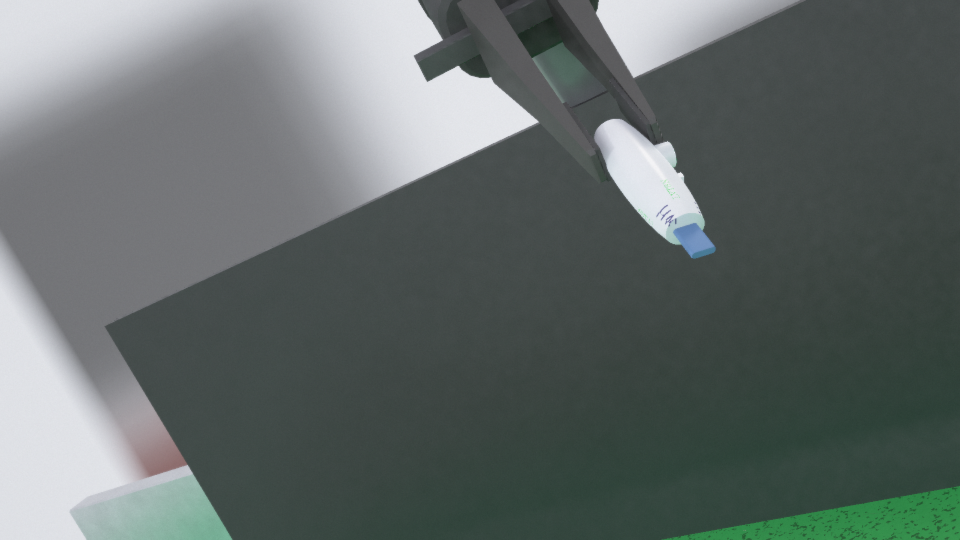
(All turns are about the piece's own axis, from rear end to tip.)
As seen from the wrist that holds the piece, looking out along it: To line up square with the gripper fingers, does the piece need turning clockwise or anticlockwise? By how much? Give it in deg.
14° clockwise
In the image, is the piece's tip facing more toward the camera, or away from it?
toward
